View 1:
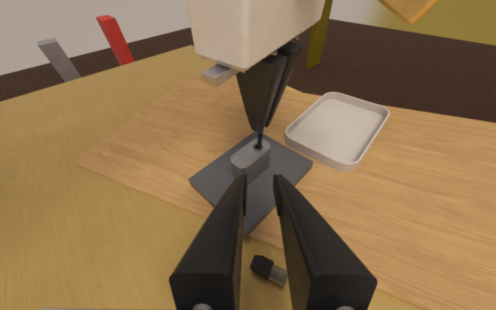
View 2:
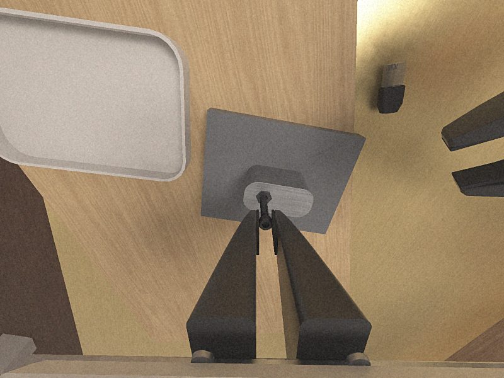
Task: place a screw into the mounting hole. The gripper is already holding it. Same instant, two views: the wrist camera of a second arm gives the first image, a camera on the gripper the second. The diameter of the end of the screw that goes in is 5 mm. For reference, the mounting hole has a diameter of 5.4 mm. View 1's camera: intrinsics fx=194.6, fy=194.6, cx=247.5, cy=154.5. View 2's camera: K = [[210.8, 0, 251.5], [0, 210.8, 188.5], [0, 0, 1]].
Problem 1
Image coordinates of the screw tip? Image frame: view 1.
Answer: [259, 145]

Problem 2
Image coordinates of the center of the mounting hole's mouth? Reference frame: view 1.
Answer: [258, 146]

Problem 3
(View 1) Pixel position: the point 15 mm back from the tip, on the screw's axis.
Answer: [260, 136]

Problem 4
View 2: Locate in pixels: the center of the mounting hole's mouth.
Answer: [264, 198]

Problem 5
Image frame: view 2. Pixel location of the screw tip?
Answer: [263, 197]

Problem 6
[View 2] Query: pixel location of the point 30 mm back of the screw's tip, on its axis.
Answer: [265, 219]

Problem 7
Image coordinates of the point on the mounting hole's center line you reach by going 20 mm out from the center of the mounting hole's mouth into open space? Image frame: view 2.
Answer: [264, 213]

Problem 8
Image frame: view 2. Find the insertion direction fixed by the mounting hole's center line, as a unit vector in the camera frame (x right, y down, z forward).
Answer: [0.02, -0.47, 0.88]

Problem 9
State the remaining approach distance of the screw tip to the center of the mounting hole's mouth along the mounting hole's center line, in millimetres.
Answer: 1.6 mm

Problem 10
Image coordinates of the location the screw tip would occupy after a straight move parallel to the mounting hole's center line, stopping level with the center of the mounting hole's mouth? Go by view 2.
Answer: [263, 196]

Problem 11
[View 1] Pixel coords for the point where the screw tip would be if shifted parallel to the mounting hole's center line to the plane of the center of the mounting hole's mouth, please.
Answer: [259, 146]

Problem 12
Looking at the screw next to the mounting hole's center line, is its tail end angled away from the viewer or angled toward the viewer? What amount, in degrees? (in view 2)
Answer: toward, 5°

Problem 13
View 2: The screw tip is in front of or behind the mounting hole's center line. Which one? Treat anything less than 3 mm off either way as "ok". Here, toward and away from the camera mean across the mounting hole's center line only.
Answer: ok

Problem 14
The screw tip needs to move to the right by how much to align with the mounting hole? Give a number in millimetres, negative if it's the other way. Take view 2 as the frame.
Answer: 0.7

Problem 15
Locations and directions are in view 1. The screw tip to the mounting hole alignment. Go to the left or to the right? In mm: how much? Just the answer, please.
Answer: left, 1.4 mm
